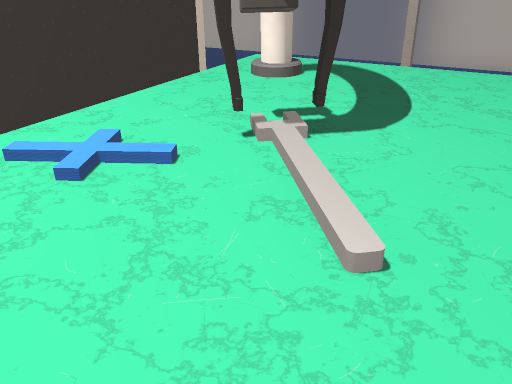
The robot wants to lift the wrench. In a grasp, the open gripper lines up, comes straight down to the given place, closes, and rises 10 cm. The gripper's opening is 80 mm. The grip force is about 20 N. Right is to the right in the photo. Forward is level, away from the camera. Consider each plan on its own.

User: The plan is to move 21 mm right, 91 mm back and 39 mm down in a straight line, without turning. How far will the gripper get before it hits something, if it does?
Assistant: About 80 mm

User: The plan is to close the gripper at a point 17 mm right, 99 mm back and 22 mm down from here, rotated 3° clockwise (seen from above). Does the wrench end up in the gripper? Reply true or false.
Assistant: true

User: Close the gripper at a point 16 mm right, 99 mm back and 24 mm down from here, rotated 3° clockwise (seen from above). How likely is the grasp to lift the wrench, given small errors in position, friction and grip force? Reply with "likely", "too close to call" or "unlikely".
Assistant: likely

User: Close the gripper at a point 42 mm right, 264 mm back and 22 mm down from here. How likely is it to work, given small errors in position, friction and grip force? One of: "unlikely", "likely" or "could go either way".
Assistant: unlikely

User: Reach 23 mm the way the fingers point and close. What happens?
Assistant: It swings in the fingers, since they grip too far from its center of mass.

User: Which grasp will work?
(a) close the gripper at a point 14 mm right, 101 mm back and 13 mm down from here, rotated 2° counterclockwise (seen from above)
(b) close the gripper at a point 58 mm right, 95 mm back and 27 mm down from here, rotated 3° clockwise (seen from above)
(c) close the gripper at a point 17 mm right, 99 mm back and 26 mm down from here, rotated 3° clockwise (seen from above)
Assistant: (c)

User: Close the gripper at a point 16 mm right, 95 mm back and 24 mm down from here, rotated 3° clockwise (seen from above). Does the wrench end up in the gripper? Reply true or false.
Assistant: true

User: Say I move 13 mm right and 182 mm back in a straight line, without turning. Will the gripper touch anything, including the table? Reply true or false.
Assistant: false

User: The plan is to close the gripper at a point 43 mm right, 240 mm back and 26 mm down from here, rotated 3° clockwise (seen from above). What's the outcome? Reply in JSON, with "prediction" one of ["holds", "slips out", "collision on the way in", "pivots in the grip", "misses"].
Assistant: {"prediction": "pivots in the grip"}

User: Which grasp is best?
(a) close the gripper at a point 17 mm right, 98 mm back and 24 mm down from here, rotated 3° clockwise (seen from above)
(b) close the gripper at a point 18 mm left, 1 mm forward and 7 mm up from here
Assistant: (a)
